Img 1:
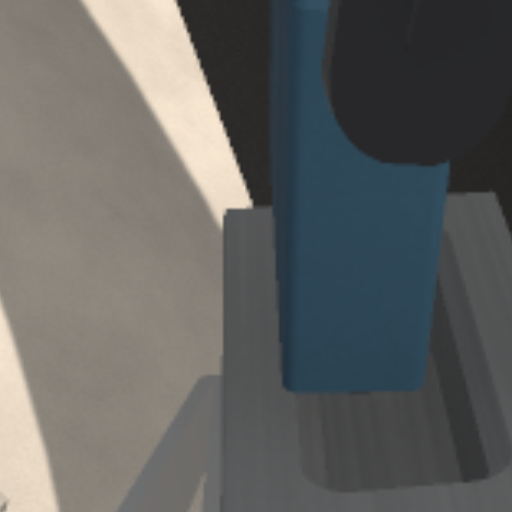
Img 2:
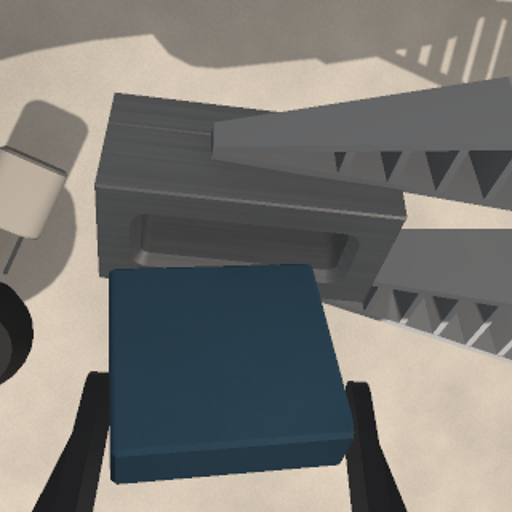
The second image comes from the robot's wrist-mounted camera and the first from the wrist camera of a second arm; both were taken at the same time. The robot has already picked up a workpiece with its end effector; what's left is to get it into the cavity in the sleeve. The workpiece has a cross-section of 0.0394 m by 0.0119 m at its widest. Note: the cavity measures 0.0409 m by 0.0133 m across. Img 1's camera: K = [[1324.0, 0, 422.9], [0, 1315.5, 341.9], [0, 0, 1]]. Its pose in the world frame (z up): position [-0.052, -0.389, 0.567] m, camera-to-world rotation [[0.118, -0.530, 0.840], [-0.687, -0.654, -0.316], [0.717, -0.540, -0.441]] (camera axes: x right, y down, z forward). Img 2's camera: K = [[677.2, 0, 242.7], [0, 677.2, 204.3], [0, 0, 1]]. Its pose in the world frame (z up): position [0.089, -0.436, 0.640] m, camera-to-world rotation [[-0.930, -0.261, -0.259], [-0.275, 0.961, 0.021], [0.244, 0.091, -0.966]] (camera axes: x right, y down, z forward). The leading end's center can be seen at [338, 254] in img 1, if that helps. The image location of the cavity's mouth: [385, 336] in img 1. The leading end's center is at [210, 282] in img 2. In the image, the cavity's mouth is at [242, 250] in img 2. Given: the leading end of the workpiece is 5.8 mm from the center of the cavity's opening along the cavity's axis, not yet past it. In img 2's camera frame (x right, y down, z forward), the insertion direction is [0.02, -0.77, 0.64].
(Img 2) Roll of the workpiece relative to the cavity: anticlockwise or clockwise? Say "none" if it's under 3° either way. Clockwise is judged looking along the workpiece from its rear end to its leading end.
none
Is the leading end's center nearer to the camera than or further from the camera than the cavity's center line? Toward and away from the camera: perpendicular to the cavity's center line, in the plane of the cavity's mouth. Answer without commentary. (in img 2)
further
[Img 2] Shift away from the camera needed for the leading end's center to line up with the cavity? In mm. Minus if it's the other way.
-3.2
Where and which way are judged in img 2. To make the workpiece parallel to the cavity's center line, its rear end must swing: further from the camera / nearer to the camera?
further
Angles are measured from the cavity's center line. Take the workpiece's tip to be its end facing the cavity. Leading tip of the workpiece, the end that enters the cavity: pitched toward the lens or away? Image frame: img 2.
Away
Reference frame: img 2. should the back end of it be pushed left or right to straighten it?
left
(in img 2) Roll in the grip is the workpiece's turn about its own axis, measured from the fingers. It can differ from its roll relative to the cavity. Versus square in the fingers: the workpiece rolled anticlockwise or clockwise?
clockwise
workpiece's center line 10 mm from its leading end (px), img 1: [343, 166]
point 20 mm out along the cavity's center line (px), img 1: [378, 138]
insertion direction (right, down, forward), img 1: [0.01, 0.84, 0.54]
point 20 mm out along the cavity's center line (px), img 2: [240, 340]
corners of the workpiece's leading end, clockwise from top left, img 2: [112, 269], [307, 263], [298, 294], [113, 301]
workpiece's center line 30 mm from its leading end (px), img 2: [229, 425]
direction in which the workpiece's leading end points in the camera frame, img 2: [-0.14, -0.72, 0.68]
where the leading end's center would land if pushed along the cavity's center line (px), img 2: [212, 258]
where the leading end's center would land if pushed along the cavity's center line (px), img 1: [341, 307]
